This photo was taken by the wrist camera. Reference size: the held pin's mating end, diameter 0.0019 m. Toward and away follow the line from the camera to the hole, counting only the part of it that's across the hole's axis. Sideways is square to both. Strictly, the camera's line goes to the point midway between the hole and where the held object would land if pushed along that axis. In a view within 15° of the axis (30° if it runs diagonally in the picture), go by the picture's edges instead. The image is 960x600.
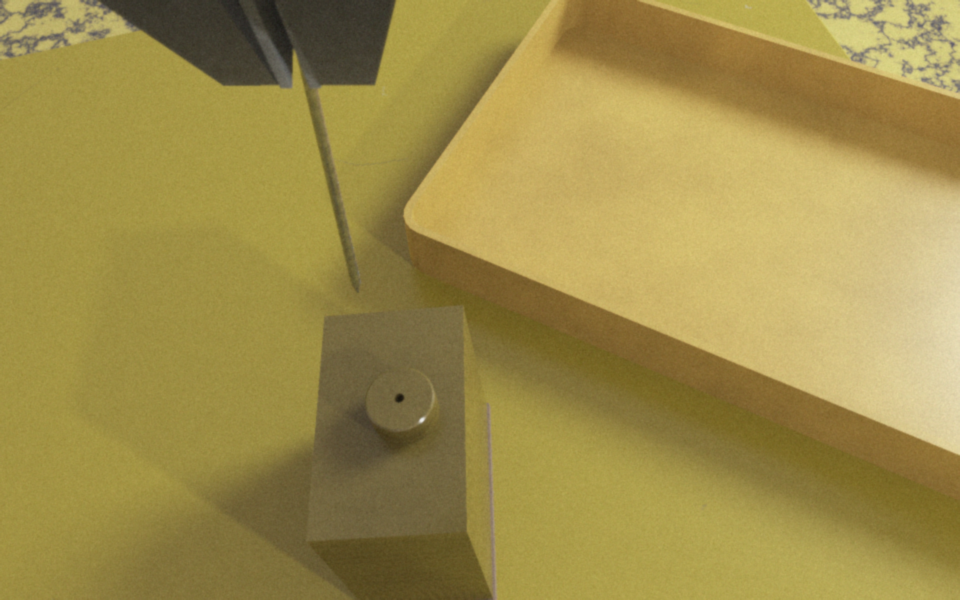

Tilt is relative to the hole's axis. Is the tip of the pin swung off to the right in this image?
No.
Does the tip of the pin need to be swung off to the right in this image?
Yes.
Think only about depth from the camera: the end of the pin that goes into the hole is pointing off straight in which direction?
Toward the camera
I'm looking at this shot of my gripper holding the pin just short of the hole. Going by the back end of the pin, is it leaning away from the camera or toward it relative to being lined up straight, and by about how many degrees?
Away from the camera, 4°
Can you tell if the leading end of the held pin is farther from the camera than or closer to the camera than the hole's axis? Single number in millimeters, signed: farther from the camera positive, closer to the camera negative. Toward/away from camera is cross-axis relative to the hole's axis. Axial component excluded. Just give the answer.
1.6
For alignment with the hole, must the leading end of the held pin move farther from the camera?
no
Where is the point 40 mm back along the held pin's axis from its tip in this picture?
(318, 121)
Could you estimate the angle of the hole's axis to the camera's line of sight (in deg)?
28°
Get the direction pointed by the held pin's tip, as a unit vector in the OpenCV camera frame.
[0.04, 0.63, 0.78]
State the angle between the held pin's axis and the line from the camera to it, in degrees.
40°
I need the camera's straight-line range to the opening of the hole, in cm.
19.8 cm
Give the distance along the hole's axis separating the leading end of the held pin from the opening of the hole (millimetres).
40.4 mm
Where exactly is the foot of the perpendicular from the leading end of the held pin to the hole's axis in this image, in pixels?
(357, 300)
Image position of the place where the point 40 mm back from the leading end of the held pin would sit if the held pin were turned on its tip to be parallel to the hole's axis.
(296, 143)
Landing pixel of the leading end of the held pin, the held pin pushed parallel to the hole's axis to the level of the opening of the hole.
(399, 391)
